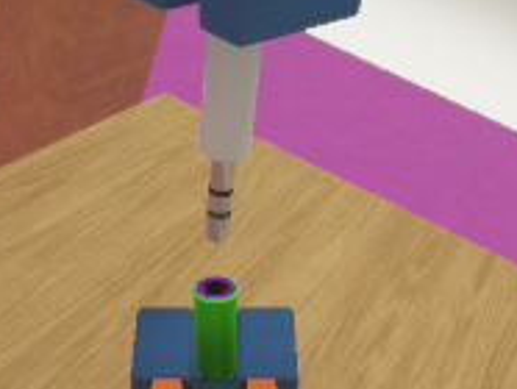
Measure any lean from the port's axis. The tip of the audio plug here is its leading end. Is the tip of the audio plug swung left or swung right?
It's swung left.
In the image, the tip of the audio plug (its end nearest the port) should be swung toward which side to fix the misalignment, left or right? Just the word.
right
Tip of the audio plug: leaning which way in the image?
Left
